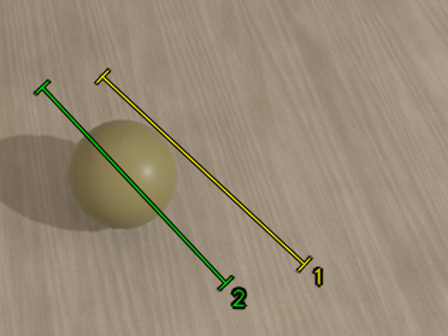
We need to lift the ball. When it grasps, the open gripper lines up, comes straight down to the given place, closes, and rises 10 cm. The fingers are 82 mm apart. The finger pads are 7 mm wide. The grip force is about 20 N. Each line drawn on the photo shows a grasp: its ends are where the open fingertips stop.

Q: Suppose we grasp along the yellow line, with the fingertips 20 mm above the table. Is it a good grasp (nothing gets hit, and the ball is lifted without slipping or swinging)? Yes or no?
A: No
